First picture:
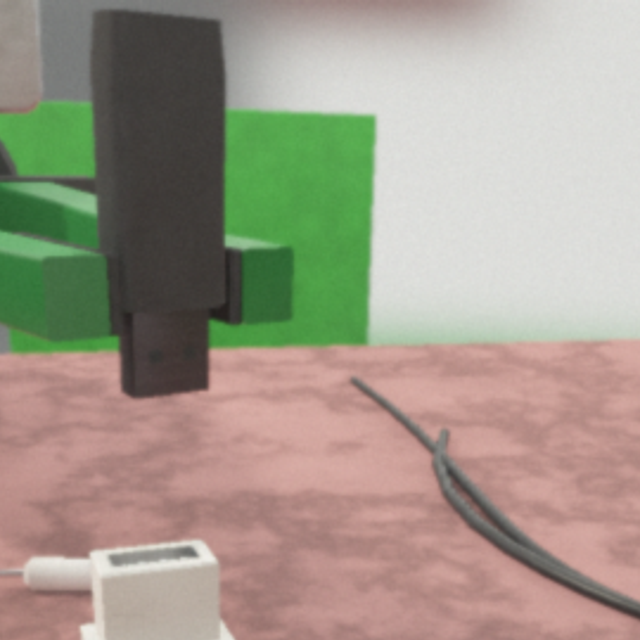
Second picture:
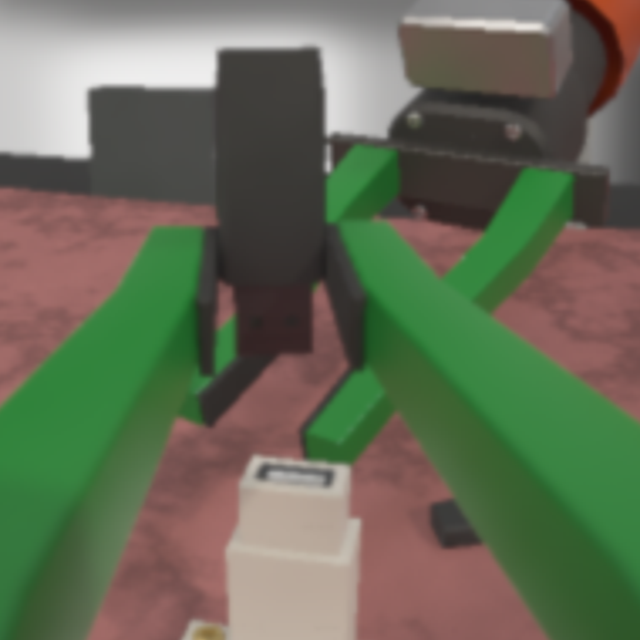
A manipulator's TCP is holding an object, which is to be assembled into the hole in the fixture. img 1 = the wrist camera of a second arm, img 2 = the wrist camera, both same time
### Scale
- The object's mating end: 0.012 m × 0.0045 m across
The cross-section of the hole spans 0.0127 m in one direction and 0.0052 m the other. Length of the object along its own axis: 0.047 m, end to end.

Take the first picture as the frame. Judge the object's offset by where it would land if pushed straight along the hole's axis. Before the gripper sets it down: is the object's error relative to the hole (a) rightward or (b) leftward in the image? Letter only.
a

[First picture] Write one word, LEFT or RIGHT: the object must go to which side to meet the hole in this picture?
LEFT

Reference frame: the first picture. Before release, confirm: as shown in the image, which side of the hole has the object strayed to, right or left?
Right

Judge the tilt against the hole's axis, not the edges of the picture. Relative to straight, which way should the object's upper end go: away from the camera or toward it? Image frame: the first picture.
Its upper end should go away from the camera.

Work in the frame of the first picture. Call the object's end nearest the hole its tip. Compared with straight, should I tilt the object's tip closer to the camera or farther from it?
Closer to the camera.

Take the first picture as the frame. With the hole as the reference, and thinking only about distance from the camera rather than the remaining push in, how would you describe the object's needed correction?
Closer to the camera

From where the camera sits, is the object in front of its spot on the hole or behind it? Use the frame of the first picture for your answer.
behind
